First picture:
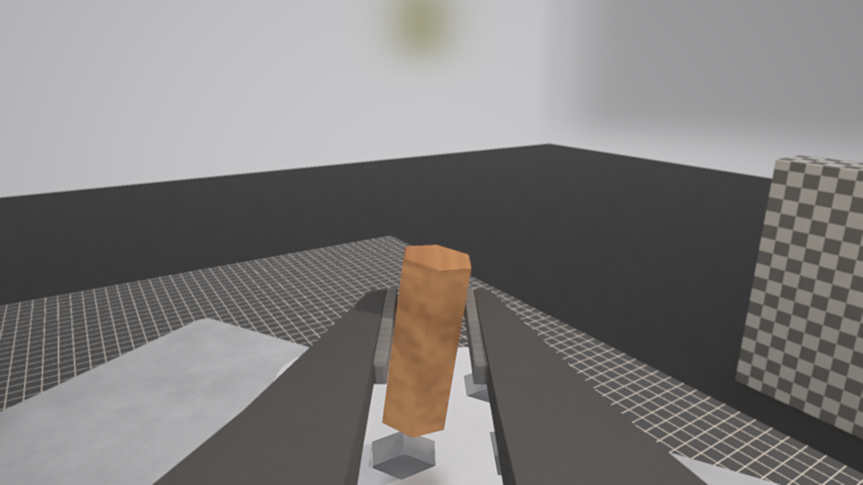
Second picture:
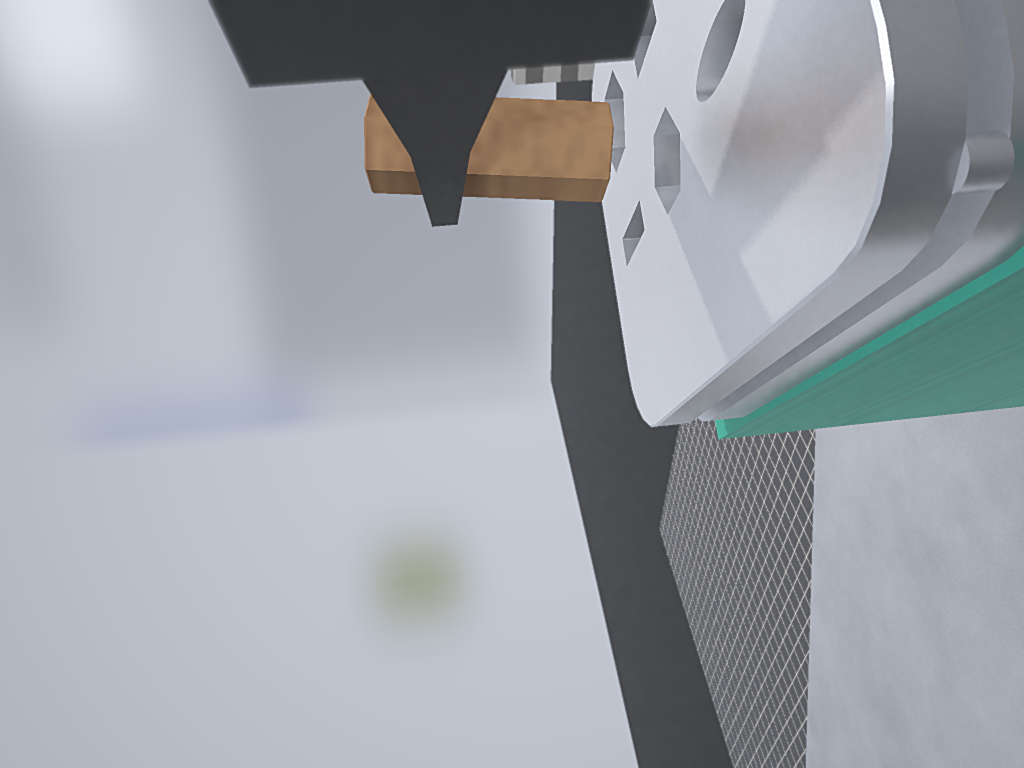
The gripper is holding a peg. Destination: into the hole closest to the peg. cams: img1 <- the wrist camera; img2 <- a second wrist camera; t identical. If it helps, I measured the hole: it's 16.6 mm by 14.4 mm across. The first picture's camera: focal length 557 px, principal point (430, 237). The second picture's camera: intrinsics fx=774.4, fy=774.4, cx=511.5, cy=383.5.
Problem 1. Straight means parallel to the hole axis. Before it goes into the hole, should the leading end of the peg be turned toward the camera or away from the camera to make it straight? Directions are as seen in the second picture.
away

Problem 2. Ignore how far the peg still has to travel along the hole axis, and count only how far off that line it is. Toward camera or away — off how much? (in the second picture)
1 mm away from the camera.

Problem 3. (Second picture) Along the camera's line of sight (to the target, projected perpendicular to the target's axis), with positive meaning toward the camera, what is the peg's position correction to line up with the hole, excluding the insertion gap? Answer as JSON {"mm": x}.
{"mm": 1}

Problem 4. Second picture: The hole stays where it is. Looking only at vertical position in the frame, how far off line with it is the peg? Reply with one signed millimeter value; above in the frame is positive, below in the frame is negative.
+2 mm

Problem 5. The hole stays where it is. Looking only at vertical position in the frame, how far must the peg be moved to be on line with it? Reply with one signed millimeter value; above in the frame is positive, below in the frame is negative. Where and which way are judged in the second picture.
-2 mm

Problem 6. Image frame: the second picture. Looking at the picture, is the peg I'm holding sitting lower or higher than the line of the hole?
higher

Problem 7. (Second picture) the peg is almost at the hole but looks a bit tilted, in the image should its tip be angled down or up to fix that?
its tip should be angled up.

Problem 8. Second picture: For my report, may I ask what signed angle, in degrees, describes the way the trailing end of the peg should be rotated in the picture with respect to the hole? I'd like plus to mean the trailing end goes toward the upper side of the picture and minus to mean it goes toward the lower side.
-7°

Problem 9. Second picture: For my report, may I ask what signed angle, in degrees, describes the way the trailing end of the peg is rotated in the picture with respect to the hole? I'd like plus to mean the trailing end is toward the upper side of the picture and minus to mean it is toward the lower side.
+7°
